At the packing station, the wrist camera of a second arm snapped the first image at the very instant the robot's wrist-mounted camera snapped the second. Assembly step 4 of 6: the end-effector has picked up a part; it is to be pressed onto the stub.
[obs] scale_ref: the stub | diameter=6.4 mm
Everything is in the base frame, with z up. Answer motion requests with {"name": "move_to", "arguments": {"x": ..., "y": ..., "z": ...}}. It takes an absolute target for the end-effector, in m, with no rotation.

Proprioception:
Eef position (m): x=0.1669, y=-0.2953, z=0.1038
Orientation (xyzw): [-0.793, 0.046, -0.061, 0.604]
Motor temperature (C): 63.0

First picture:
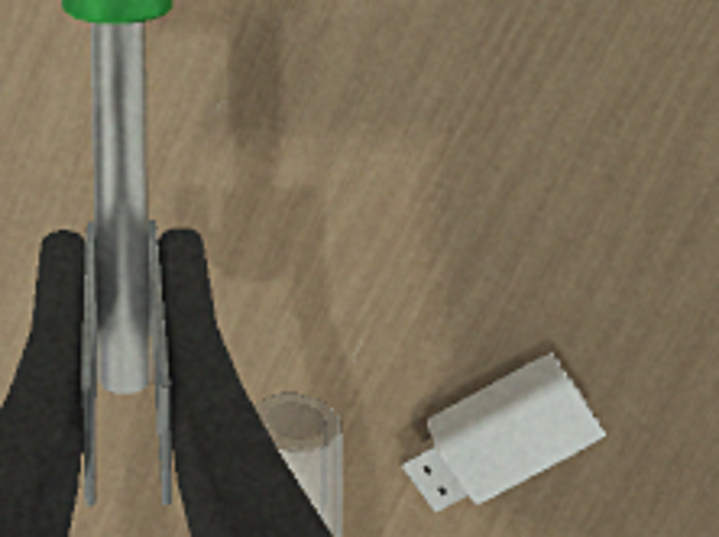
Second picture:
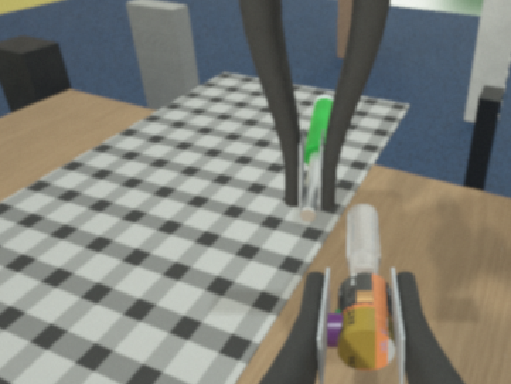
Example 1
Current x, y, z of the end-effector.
x=0.1669, y=-0.2953, z=0.1038

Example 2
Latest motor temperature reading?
63.0 C
